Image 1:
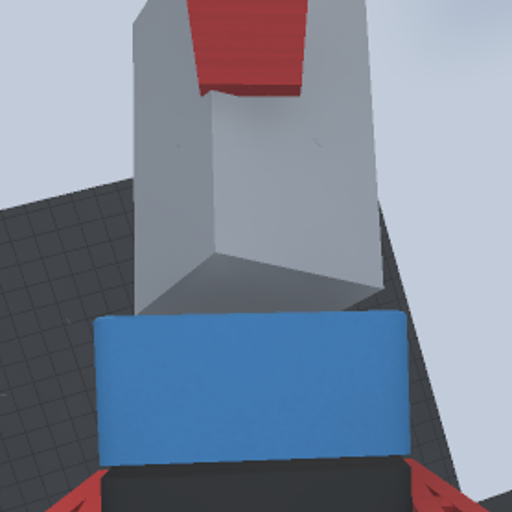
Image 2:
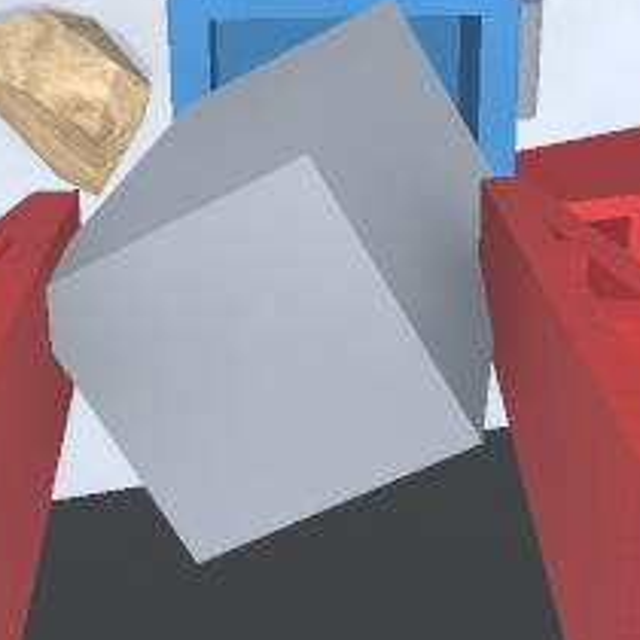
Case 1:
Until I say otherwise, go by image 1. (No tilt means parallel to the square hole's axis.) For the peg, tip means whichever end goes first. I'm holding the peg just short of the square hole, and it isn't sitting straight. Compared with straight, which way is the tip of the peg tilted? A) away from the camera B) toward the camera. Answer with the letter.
B
